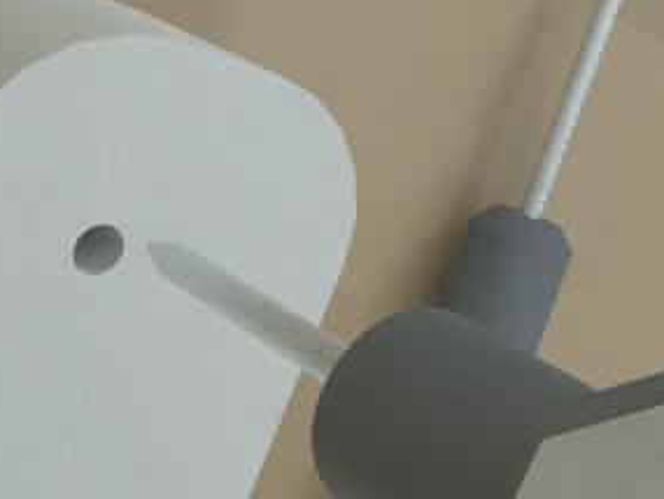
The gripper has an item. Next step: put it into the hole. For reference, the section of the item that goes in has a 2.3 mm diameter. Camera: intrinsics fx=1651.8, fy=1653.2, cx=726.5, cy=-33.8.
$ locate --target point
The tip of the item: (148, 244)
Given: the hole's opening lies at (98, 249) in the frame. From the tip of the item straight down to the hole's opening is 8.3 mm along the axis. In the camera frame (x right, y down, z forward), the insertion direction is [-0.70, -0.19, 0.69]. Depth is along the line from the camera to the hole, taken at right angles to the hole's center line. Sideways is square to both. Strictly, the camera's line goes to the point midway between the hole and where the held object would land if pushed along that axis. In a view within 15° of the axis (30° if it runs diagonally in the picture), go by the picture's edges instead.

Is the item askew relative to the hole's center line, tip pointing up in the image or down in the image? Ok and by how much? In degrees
0°

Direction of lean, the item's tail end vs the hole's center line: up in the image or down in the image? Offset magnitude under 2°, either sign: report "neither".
neither

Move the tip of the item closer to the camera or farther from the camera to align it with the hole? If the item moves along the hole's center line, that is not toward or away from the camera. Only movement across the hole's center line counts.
farther

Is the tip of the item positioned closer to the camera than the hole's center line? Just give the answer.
yes

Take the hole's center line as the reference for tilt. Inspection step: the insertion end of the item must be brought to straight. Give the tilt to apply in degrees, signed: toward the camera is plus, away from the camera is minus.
2°

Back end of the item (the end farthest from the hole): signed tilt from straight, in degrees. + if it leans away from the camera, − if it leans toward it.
-2°
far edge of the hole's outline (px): (117, 262)
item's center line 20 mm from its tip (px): (308, 346)
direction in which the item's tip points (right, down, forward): [-0.69, -0.16, 0.71]
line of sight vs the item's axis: 31°
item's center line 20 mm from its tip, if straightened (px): (314, 354)
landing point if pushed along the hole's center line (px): (92, 206)
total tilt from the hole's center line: 2°
